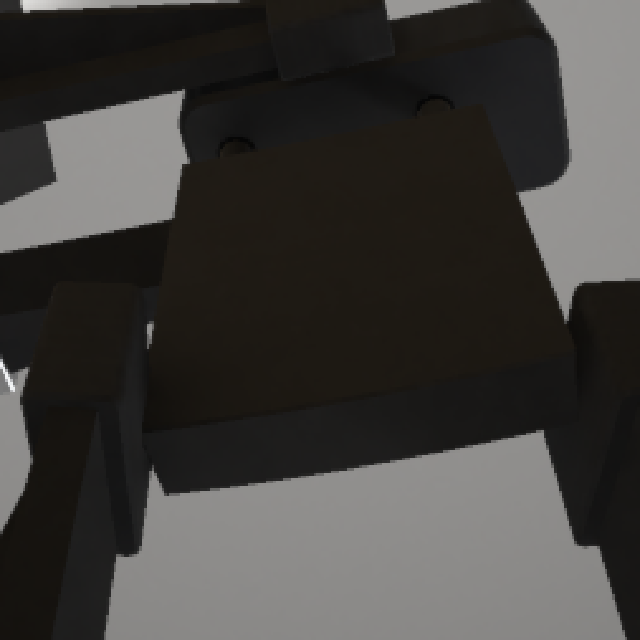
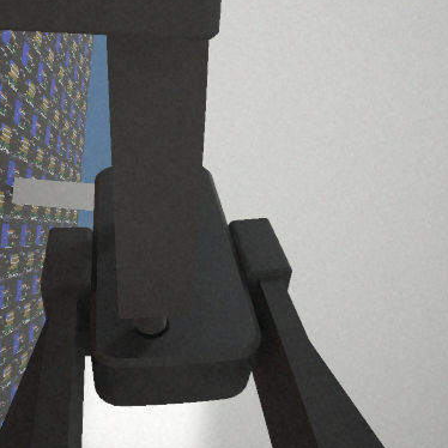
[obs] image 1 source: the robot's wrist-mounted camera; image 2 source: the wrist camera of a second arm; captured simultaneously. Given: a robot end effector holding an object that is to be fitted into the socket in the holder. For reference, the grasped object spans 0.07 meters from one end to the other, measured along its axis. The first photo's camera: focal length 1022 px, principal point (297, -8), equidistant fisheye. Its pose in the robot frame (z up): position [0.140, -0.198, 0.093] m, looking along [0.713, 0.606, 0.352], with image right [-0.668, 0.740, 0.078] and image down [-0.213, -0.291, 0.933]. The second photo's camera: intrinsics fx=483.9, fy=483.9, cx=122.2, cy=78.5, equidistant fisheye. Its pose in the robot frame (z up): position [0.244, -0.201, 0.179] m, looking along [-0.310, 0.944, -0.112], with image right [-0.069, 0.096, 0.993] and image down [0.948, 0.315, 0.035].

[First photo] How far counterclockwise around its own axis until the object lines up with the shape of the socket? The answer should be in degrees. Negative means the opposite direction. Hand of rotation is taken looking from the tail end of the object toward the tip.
0

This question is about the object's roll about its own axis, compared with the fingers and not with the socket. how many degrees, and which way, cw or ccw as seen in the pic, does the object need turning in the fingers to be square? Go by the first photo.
14° cw
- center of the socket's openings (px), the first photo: (335, 133)
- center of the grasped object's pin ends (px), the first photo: (335, 133)
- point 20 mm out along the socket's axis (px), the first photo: (341, 196)
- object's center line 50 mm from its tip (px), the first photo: (352, 321)
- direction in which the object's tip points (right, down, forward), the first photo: [-0.01, -0.34, 0.94]
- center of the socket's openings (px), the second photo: (145, 262)
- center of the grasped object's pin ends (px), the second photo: (145, 262)
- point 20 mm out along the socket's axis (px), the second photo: (145, 185)
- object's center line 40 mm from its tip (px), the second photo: (144, 85)
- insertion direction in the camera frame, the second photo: [0.02, 0.92, 0.39]
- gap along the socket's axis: 0.2 mm
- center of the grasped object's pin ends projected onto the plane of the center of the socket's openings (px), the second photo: (144, 262)
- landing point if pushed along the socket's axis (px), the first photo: (335, 133)
